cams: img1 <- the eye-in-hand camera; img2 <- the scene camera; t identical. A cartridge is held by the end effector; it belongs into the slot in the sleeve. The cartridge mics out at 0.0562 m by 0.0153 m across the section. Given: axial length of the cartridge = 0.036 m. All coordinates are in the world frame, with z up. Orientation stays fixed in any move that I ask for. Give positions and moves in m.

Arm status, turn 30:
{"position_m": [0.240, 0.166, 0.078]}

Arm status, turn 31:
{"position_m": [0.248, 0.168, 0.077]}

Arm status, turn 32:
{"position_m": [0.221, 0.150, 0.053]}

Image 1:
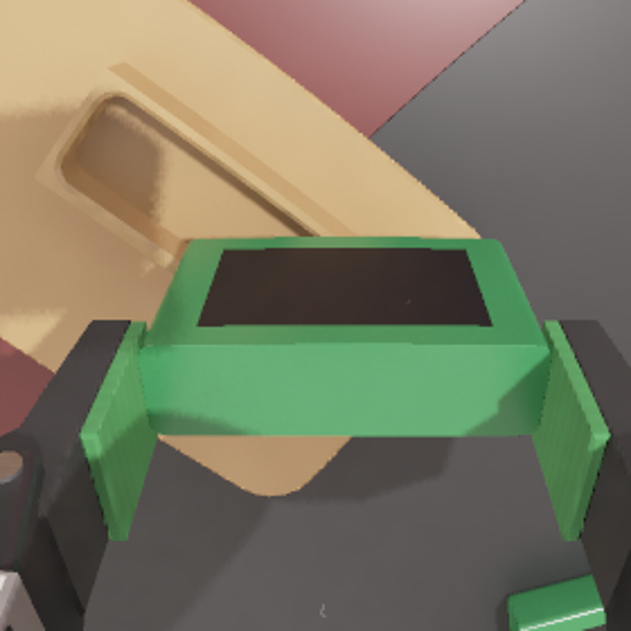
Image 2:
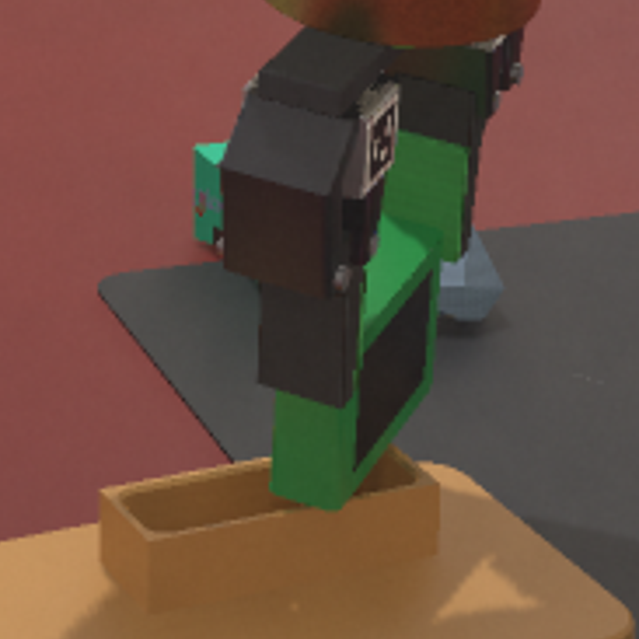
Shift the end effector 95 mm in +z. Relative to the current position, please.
[0.000, 0.000, 0.095]
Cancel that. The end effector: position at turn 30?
[0.240, 0.166, 0.078]
